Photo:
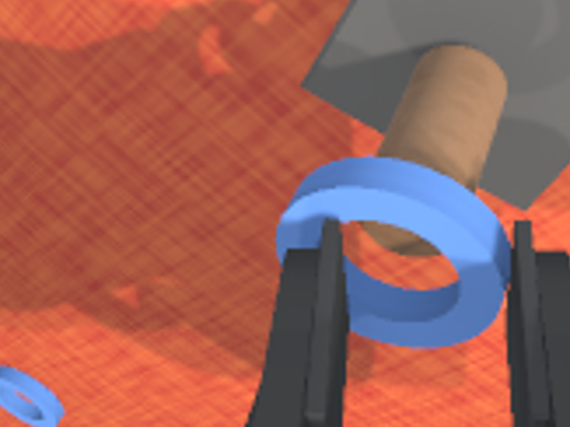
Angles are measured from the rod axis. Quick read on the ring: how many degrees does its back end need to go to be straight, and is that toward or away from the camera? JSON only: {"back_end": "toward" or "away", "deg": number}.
{"back_end": "away", "deg": 2}

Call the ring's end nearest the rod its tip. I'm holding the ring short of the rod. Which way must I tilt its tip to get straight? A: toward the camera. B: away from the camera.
A

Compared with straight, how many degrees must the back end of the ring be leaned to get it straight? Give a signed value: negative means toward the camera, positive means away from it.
+2°

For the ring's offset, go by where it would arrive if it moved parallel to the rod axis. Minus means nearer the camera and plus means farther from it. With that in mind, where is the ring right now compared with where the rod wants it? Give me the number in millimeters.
+2.0 mm

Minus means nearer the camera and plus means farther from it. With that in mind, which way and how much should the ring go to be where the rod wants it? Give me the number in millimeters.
-2.0 mm
